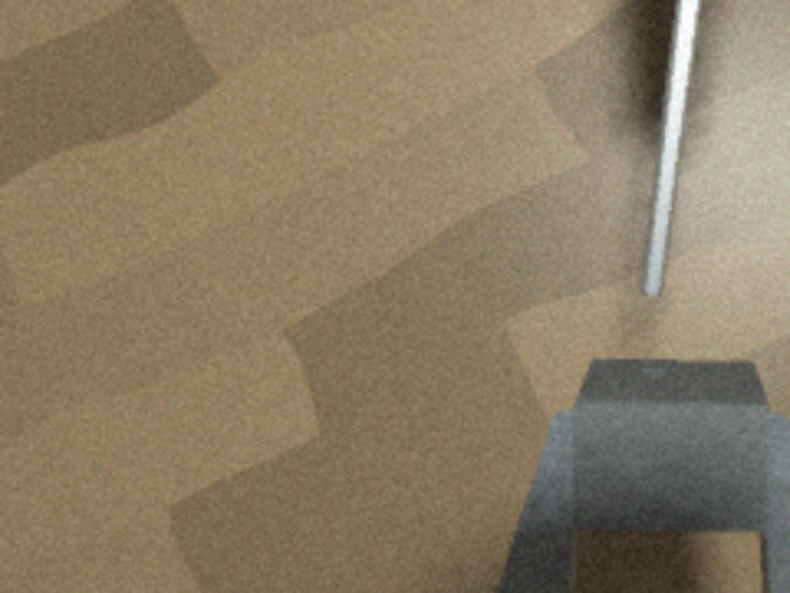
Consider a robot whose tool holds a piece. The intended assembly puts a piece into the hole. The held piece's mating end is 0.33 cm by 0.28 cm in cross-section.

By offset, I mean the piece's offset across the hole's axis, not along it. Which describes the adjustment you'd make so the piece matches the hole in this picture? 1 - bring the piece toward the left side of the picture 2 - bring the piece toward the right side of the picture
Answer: 2
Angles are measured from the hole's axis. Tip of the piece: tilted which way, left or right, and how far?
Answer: 6.4° to the left
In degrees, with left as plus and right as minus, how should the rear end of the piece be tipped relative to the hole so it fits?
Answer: +6.4°
